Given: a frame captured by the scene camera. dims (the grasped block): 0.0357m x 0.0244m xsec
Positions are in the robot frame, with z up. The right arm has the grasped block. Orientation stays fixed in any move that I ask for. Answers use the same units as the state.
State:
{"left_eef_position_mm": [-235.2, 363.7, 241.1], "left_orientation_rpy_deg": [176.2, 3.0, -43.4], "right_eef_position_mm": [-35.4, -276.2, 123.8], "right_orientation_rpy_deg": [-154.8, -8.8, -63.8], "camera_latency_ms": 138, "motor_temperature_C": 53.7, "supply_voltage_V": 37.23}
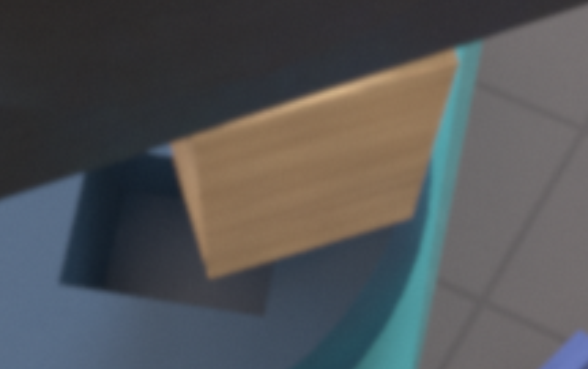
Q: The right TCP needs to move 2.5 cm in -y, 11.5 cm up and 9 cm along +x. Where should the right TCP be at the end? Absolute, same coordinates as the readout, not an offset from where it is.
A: [54.6, -301.2, 238.8]
